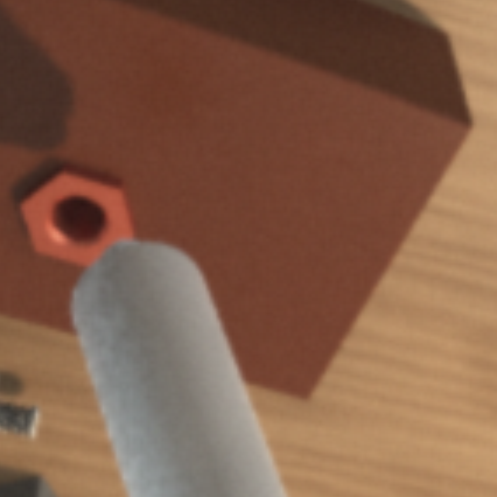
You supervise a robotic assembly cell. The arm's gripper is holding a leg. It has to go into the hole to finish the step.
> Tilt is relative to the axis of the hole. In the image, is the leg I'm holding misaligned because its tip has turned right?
No
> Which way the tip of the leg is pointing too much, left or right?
It points too much to the left.
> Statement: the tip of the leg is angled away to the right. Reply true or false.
false
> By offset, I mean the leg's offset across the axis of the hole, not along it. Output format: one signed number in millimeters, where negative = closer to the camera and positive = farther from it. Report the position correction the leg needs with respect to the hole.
9.1
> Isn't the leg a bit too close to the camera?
Yes
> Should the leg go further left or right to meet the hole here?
left
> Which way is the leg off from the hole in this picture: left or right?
right
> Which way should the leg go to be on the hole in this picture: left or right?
left
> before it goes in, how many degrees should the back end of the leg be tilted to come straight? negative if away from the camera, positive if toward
-11°
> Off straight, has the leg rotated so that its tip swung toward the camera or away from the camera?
Away from the camera
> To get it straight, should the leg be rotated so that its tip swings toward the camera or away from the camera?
Toward the camera
